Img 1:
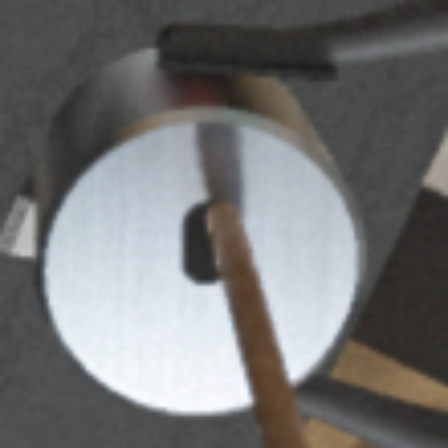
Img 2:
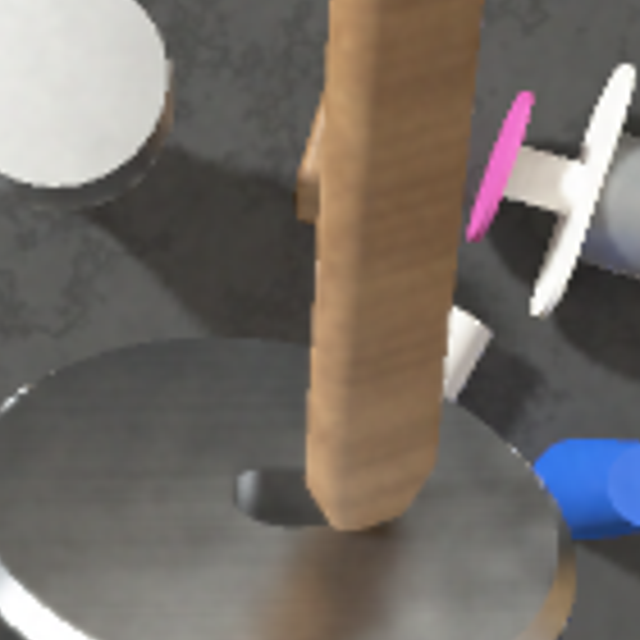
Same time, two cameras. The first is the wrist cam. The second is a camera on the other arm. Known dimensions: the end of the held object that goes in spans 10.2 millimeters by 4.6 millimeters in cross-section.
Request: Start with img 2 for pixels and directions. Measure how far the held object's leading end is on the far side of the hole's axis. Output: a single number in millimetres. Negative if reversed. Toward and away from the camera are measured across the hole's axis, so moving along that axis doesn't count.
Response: -1.2
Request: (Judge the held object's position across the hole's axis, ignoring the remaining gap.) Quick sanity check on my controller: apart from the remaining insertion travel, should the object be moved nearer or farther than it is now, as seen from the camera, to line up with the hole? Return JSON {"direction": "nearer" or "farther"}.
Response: {"direction": "farther"}
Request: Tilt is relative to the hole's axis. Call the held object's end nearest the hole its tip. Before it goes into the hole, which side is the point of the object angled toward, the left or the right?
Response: It's angled toward the right.
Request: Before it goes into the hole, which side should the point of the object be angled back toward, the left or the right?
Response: It should be angled back toward the left.
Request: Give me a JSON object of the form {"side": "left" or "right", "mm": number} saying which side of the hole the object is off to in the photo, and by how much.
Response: {"side": "right", "mm": 3.9}
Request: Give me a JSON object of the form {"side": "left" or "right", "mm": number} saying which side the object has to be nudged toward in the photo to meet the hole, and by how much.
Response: {"side": "left", "mm": 3.9}
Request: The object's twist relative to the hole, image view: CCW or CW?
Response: CCW
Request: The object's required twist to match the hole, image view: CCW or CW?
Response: CW
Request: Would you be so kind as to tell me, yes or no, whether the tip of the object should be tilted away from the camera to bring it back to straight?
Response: No
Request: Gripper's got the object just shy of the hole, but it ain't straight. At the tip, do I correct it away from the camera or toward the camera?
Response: Toward
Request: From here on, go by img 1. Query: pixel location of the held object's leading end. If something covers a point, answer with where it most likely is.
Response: [225, 222]
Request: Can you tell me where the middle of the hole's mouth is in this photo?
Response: [206, 243]
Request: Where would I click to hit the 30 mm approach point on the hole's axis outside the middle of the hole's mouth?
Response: [233, 335]
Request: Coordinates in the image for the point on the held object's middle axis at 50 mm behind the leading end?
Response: [280, 424]
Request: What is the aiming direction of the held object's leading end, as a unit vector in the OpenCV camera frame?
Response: [0.00, -0.40, 0.92]
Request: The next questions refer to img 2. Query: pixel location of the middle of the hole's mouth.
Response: [315, 496]
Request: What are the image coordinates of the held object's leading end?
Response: [367, 512]
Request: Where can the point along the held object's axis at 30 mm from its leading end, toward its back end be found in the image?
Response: [395, 151]
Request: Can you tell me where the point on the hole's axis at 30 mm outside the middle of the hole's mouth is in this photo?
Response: [375, 138]
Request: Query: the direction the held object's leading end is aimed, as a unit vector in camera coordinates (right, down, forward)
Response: [0.08, 0.84, 0.54]
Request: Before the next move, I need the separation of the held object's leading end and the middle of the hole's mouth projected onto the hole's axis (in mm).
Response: 0.4 mm
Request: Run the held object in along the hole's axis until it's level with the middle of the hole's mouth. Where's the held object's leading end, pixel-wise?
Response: [366, 516]
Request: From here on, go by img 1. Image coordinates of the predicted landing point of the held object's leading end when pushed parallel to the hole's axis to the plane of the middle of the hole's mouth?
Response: [225, 221]
